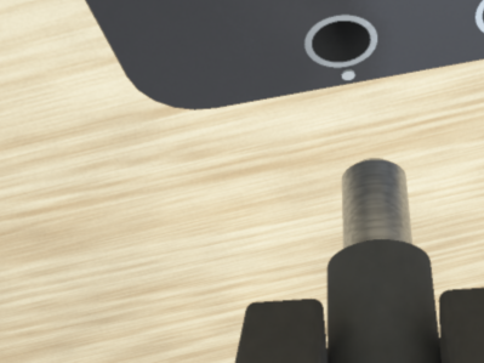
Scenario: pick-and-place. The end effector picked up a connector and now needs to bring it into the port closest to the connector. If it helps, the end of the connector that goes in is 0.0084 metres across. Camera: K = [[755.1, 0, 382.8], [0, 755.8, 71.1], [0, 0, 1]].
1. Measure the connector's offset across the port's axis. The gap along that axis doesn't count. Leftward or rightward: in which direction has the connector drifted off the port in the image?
Rightward

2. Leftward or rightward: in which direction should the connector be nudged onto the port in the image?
Leftward

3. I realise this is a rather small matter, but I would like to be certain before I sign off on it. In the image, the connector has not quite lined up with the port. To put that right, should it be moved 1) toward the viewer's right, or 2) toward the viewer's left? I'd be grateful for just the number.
2

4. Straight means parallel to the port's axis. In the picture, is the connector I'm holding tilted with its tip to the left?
No

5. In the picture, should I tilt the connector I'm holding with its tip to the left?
Yes

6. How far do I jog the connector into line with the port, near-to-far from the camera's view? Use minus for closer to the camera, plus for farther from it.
-2 mm

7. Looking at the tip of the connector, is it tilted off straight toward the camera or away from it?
Away

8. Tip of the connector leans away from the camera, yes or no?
Yes

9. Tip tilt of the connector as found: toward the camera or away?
As found, the tip is tilted 2° away from the camera.
